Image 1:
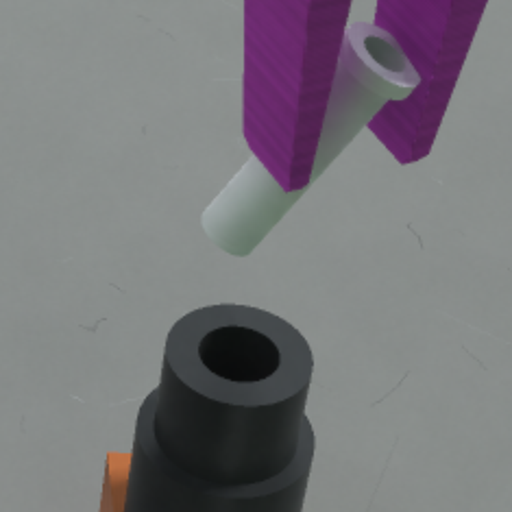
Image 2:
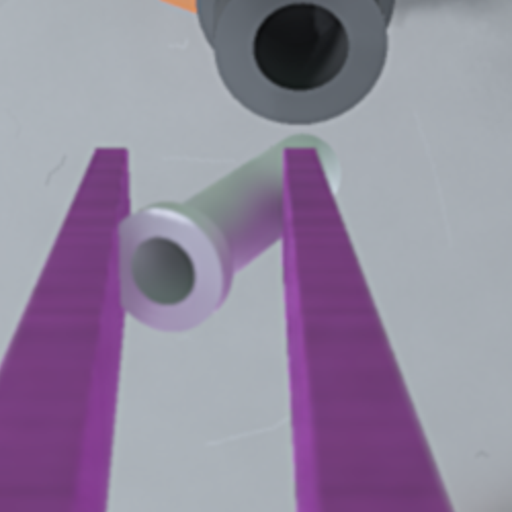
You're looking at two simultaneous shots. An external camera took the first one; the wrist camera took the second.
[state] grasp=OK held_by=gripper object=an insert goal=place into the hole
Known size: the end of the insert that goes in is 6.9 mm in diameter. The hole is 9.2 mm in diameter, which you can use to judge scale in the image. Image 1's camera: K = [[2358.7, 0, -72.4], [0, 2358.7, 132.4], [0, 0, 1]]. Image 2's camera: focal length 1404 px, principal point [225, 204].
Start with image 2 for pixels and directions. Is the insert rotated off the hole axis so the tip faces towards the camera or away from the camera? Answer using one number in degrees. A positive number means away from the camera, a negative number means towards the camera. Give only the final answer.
16
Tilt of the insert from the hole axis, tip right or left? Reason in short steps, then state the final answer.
Tip at [304, 170]
20 mm back along its center line: [214, 234]
If it were straight, that would be at [317, 295]
The difference has a component of 95.4 px left
At about 12.87 px/mm, that's 95.4 / 12.87 = 7.4 mm
Its back end leans asin(7.4 / 20) = 22° that way, so its tip points right
So: Right
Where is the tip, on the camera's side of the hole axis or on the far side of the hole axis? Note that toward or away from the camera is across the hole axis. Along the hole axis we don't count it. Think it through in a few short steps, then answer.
Image 2: tip at [304, 170], hole at [300, 47]
Image 1: tip at [226, 232], hole at [239, 353]
Let g be the gap along the axis, d the offset away from image 2's camera, and s the offset to the right in image 2
s ≈ -0.9 mm
In image 2 it looks 11.0 mm out along the axis: 0.41 g + 0.91 d + 0.01 s = 11.0
In image 1 it looks 13.0 mm out along the axis: 0.74 g + 0.5 d - 0.45 s = 13.0
Solving: g = 12.7 mm, d = 6.4 mm
So: Far side
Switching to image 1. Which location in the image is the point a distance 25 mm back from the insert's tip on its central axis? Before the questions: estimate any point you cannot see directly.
[361, 80]
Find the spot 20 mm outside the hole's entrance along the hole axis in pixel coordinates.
[263, 217]
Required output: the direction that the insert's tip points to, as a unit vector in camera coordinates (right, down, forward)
[-0.49, 0.66, 0.57]
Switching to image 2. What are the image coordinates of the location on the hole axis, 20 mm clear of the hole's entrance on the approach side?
[312, 145]
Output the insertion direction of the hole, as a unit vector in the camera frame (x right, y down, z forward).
[0.00, -0.51, 0.86]
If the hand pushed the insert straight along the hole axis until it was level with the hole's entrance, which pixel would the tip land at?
[298, 107]
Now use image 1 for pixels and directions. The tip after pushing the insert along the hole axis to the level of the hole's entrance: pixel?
[213, 317]
